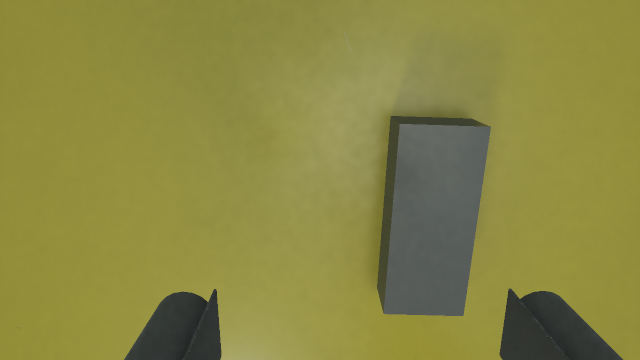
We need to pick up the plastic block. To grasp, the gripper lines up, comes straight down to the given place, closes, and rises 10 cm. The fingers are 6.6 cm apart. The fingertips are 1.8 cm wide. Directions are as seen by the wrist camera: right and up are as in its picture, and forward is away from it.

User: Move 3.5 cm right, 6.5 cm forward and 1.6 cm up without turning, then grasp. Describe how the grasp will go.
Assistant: The fingers miss it, and close on air.

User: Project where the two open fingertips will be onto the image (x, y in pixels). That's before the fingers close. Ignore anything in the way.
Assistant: (349, 225) and (520, 225)

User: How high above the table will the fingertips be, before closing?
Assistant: 2.5 cm
